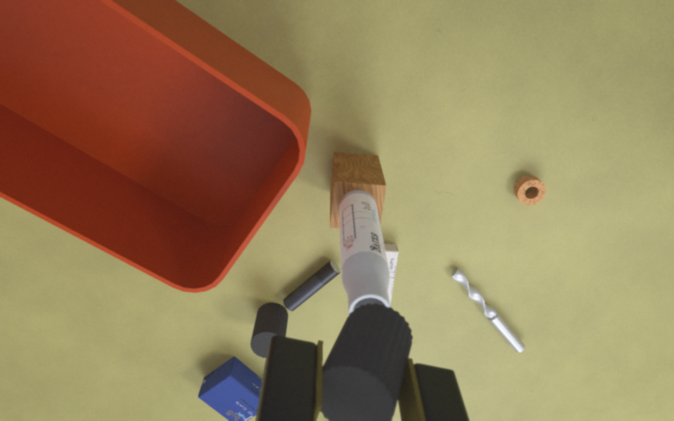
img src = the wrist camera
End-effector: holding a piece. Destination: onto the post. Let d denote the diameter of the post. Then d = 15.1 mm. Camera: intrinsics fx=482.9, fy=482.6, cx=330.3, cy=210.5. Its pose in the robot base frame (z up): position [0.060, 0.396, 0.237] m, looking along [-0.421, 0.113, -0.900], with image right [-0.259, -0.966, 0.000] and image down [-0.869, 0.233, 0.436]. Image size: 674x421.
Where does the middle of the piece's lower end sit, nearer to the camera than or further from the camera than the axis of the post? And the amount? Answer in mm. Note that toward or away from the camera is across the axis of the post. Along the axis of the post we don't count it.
Nearer, 4.9 mm
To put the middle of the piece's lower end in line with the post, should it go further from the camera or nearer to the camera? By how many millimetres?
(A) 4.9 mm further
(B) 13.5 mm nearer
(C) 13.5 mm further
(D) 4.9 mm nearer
A
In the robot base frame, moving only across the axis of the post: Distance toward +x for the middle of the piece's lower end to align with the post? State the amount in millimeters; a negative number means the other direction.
-4.6
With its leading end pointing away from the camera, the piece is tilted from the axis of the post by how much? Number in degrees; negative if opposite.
7.2
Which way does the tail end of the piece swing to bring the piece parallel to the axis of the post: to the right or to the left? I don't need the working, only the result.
Right
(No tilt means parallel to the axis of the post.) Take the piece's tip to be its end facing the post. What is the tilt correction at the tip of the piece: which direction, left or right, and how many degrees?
Left, 16.6°
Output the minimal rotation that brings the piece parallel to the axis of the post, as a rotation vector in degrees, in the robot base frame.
[16, -9, 0]
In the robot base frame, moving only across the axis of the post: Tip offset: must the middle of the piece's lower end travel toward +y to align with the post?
Yes
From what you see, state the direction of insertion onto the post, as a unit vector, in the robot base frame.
[0.00, 0.00, -1.00]
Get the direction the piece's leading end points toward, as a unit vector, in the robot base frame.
[-0.15, -0.27, -0.95]
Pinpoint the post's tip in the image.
(369, 311)
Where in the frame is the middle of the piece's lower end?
(378, 333)
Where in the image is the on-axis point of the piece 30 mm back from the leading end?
(353, 398)
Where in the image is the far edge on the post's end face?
(371, 328)
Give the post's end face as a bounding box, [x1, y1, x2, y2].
[348, 294, 391, 328]
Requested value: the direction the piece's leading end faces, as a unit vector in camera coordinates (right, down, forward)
[0.30, -0.34, 0.89]
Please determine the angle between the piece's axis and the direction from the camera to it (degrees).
36.6°
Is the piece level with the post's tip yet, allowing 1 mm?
No
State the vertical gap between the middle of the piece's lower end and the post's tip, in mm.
17.6 mm
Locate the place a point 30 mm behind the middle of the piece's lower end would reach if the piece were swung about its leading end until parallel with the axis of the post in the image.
(388, 409)
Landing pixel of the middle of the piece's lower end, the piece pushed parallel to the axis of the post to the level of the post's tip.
(373, 300)
